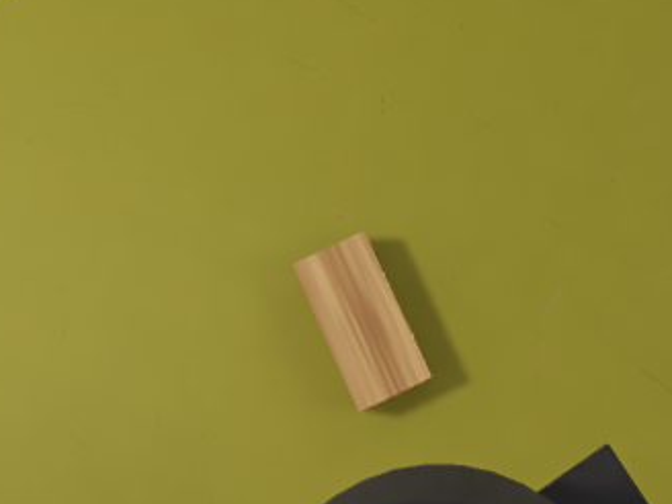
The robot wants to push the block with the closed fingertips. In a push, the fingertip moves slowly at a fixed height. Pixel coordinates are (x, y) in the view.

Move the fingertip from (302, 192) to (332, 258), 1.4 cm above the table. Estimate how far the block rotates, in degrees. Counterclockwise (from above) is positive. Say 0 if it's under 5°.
0

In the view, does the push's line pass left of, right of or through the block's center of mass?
Through it

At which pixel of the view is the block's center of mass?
(363, 322)
